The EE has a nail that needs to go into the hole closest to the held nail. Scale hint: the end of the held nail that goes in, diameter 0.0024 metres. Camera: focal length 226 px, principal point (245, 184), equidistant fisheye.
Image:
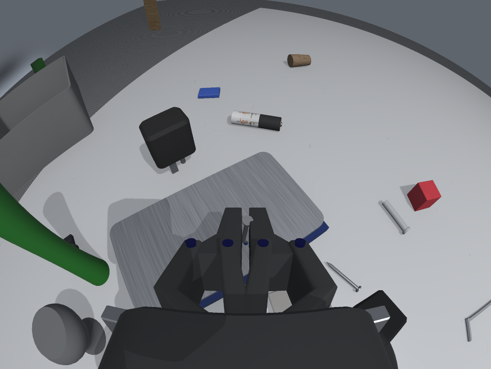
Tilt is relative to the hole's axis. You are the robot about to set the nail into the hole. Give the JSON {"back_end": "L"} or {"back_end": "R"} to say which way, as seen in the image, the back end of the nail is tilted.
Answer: {"back_end": "R"}
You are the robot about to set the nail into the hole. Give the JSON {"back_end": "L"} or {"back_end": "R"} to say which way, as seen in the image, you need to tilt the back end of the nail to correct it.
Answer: {"back_end": "L"}
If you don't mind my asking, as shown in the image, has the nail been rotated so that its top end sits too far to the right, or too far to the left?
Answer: Its top end sits 5° too far to the right.
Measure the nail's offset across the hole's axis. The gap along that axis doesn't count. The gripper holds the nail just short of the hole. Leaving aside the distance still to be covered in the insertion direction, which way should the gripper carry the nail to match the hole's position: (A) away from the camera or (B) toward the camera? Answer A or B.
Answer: A
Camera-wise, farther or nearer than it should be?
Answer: Nearer
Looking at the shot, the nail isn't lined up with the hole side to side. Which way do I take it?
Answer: Right
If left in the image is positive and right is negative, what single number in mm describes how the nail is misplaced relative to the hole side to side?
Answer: +2 mm
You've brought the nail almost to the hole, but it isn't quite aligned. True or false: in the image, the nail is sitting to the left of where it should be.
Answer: True
